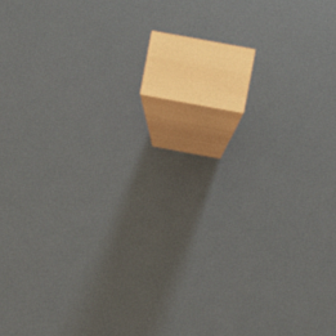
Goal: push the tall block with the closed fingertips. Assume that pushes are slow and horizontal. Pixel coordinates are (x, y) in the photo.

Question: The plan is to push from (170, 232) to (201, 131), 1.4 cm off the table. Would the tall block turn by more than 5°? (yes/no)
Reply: yes
